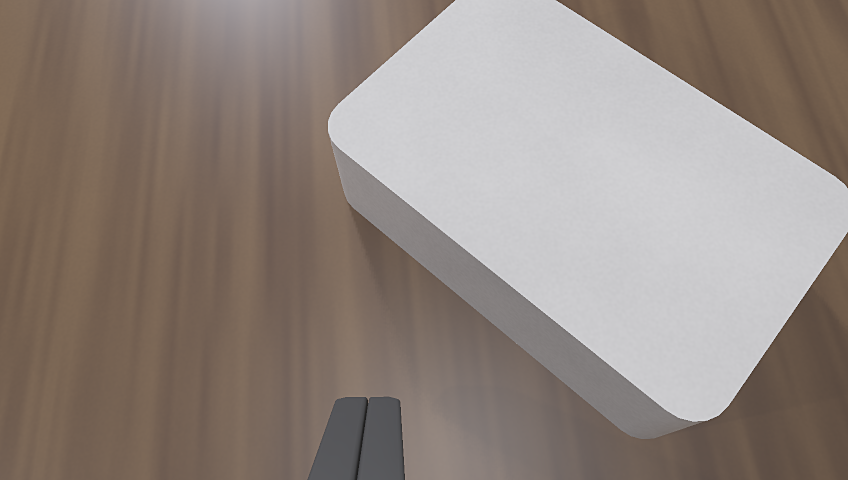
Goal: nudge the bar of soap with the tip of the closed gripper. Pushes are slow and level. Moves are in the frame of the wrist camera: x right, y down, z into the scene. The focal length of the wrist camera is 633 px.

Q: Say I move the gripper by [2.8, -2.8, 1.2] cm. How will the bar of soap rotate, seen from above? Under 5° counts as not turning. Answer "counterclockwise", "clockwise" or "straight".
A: straight

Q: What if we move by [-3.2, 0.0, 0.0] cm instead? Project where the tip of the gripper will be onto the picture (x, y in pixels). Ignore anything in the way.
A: [176, 408]
